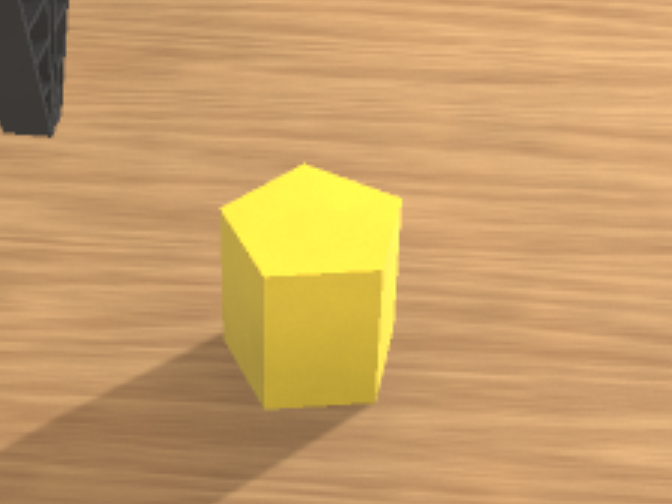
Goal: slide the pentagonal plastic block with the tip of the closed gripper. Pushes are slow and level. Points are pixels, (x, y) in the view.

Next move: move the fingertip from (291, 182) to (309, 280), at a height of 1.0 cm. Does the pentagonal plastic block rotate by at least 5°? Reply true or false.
false
